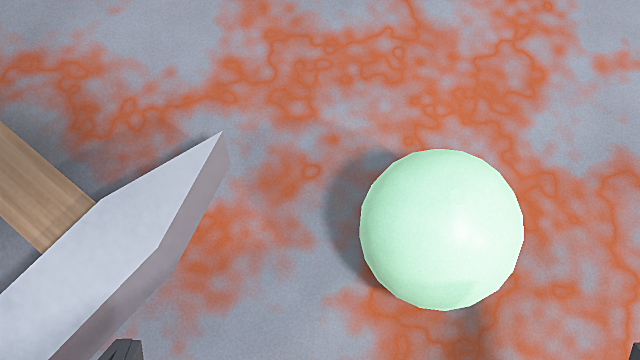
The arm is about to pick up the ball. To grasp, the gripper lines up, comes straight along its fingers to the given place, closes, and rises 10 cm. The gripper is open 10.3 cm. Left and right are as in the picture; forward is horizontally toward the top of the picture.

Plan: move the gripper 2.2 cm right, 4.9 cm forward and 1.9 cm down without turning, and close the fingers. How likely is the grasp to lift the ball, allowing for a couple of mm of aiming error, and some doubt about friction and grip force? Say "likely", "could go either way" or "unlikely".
could go either way

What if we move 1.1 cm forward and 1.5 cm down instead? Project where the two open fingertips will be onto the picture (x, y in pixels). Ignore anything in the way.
(164, 320) and (588, 322)

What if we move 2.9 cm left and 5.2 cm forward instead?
(52, 139) and (467, 144)
